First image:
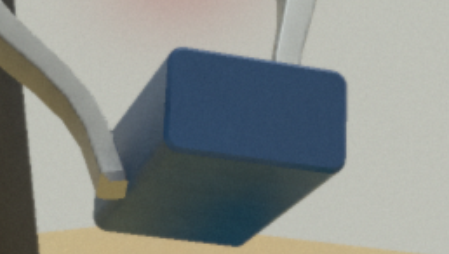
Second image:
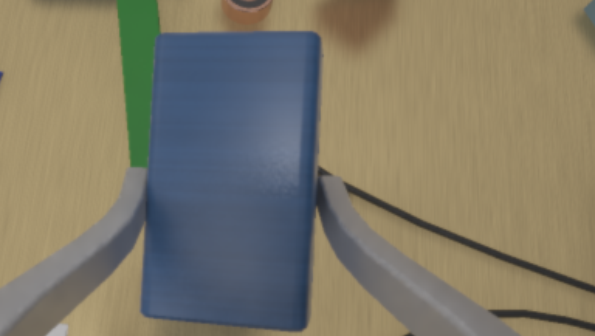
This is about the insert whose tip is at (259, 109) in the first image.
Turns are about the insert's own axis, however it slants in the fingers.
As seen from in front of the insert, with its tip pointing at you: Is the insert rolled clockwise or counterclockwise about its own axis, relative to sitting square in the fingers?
clockwise

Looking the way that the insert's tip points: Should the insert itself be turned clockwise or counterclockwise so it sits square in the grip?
clockwise

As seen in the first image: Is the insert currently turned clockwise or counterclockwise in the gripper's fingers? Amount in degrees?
clockwise, 13°
